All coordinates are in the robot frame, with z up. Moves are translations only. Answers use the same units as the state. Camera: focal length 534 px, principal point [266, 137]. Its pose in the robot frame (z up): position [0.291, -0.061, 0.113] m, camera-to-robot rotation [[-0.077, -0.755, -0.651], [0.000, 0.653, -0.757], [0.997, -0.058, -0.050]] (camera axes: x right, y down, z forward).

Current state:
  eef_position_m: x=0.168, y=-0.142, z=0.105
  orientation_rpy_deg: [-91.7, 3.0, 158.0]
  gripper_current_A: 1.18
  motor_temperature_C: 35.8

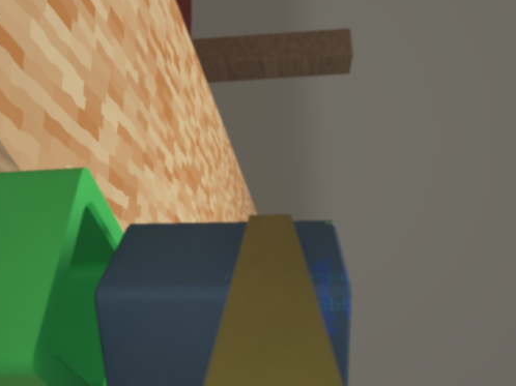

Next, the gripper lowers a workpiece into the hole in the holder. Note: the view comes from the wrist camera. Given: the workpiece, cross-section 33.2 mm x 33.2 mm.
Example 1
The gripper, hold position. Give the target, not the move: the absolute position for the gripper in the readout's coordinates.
x=0.168, y=-0.142, z=0.105

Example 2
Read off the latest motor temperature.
35.8 C

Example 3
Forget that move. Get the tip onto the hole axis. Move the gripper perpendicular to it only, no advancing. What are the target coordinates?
x=0.173, y=-0.142, z=0.105
